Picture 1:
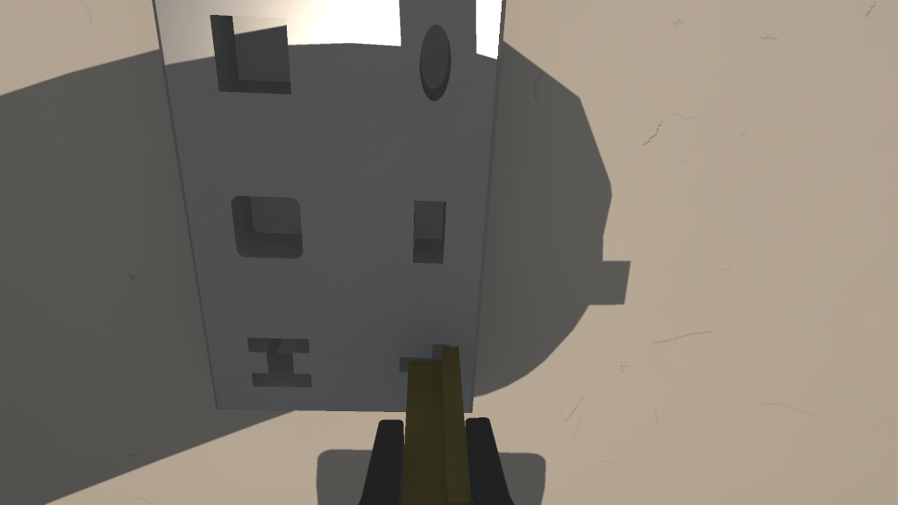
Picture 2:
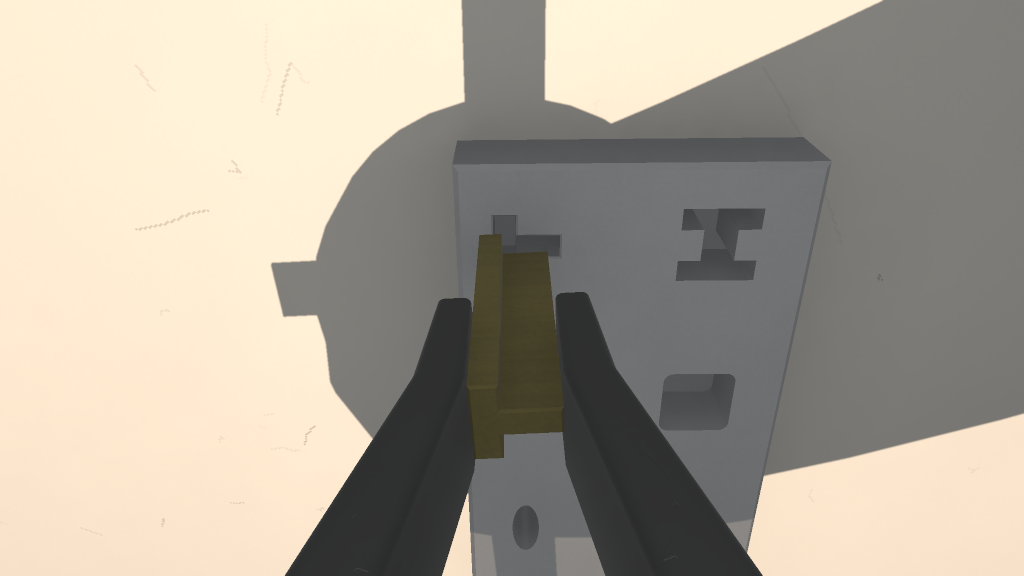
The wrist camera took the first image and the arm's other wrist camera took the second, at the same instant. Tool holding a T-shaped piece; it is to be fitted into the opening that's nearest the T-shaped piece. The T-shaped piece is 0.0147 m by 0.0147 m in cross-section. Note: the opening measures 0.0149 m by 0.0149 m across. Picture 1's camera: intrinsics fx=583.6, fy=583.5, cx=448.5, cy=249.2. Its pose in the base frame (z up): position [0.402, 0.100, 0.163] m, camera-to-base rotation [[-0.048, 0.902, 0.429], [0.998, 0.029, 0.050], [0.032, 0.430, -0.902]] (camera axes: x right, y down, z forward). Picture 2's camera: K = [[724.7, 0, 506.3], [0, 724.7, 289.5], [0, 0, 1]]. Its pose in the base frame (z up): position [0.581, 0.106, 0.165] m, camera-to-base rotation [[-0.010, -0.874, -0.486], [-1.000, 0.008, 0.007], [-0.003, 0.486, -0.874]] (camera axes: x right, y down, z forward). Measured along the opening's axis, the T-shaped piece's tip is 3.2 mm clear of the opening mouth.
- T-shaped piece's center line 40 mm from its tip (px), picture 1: (435, 470)
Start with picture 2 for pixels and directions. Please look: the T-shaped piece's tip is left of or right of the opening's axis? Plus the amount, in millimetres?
left, 2.7 mm
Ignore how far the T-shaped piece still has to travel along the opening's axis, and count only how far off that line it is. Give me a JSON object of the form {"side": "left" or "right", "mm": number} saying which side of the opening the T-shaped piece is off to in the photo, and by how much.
{"side": "left", "mm": 2.7}
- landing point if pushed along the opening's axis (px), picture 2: (514, 256)
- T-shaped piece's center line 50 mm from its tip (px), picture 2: (516, 402)
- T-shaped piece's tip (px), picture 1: (433, 366)
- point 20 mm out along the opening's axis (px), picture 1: (424, 410)
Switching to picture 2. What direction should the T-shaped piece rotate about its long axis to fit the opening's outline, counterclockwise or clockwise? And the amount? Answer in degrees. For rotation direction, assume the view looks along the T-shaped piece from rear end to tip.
clockwise, 3°
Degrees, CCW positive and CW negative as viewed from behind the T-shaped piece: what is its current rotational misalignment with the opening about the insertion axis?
3°
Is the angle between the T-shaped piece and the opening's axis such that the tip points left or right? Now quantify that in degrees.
0°
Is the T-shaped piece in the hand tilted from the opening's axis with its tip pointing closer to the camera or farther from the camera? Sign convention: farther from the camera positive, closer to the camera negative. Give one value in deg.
0
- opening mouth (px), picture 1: (424, 365)
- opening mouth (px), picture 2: (526, 247)
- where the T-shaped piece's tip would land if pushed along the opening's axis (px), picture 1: (433, 360)
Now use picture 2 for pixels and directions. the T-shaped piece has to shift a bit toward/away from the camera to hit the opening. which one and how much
toward, 2.1 mm
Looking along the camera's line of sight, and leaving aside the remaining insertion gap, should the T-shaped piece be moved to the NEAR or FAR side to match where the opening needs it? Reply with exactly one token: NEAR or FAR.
NEAR
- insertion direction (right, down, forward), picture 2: [0.00, -0.49, 0.87]
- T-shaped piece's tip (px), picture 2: (514, 262)
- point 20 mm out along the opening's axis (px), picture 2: (528, 290)
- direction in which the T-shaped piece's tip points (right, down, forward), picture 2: [0.00, -0.49, 0.87]
